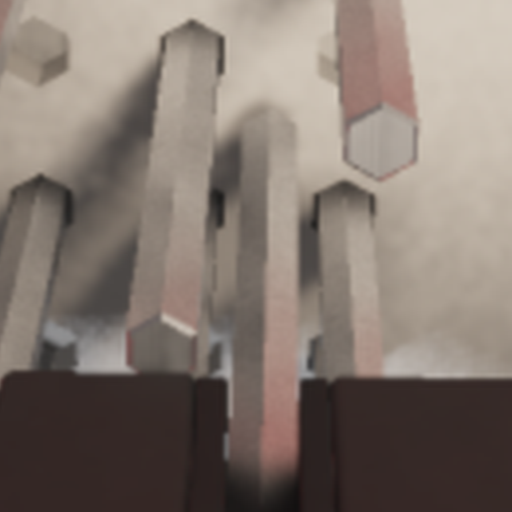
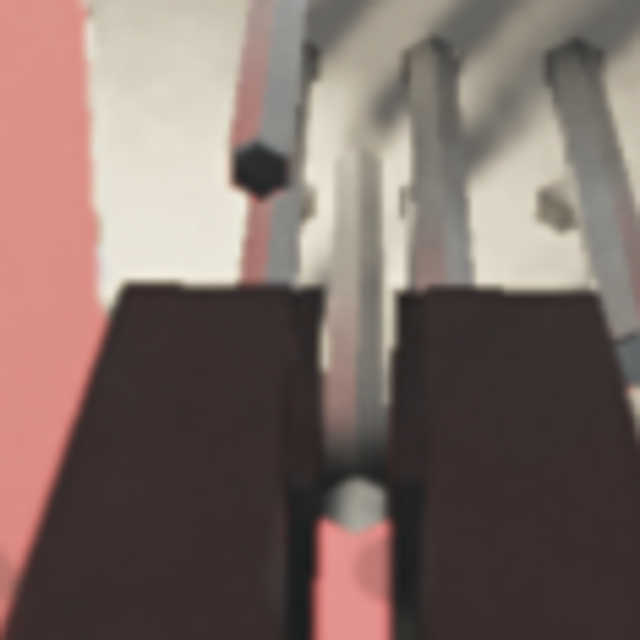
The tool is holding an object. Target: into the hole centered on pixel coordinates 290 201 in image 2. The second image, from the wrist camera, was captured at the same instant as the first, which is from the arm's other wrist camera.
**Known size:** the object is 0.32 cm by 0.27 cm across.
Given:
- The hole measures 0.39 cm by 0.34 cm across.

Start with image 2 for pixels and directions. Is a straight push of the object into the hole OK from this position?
Not yet. Swing the object's rear end 3° farther from the camera, pivoting on its tip. Shift the object 3.9 mm left and 3.5 mm farther from the camera. Then push it straight in.
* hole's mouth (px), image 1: (349, 57)
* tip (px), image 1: (269, 136)
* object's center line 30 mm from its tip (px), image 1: (262, 446)
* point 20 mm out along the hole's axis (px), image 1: (360, 210)
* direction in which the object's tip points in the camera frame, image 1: [0.02, -0.56, 0.83]
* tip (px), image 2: (358, 171)
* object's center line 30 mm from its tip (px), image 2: (355, 417)
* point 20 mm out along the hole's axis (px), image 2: (275, 367)
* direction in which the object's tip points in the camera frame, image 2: [0.01, -0.47, 0.88]
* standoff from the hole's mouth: 2.9 mm
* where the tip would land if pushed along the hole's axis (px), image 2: (359, 151)
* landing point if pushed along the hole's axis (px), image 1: (270, 116)

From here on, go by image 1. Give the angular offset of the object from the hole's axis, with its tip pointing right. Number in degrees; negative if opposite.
0
